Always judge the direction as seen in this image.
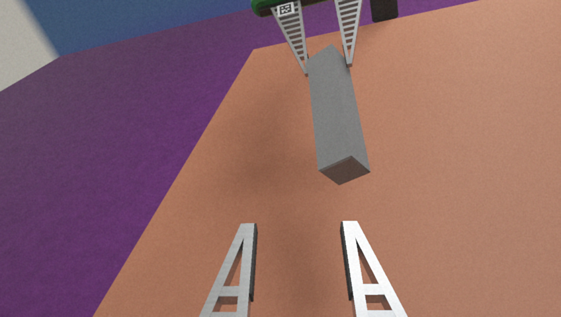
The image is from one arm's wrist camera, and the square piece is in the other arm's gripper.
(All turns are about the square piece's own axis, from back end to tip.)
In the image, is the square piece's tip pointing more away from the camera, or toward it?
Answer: toward

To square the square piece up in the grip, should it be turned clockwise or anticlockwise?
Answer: clockwise
